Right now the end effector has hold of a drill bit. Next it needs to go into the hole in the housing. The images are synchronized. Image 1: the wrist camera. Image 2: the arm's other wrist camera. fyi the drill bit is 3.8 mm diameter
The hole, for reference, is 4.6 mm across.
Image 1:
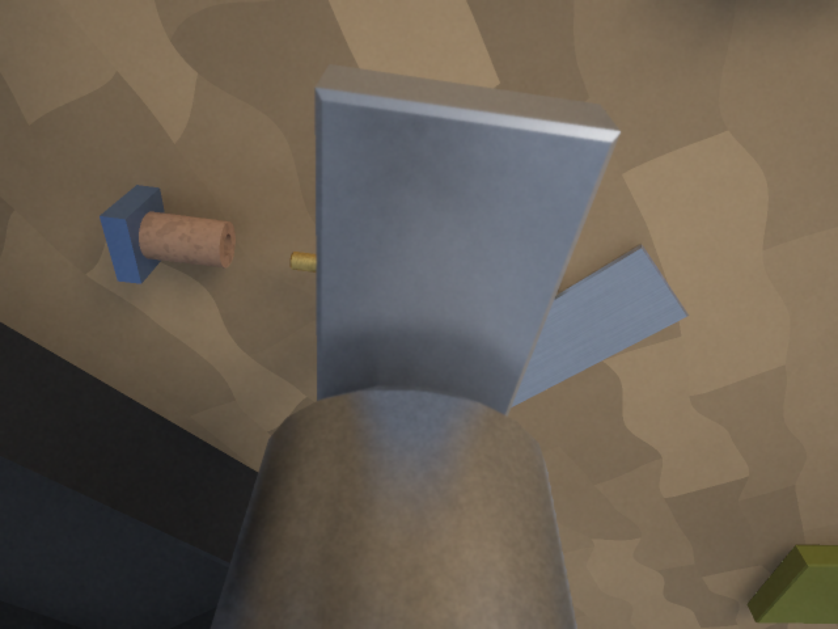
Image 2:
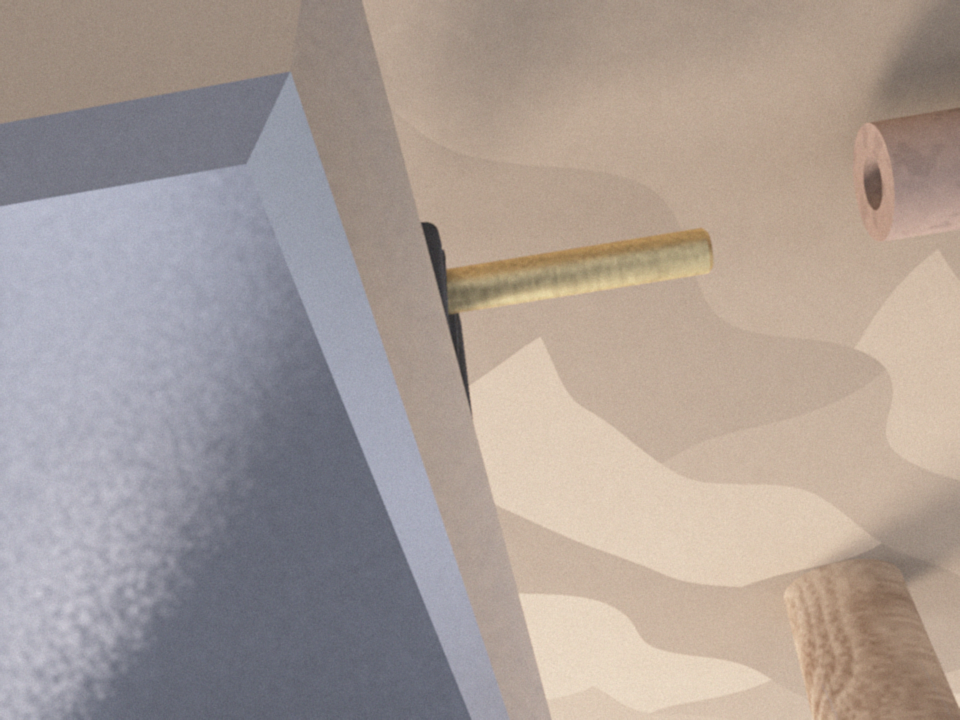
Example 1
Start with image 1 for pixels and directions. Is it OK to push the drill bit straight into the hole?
Not yet. Move the drill bit 1.6 mm up in the image and 3.8 mm away from the camera. Then push it straight in.
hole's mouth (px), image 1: (227, 244)
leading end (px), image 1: (291, 260)
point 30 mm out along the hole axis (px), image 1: (368, 262)
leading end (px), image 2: (709, 249)
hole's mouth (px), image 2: (872, 182)
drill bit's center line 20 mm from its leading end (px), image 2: (470, 288)
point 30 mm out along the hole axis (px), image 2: (516, 241)
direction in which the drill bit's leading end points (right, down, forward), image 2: [0.99, -0.15, -0.08]
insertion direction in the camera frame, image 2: [0.99, -0.15, -0.08]
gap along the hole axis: 14.3 mm
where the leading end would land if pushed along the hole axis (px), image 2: (887, 221)
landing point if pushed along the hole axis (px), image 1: (221, 251)
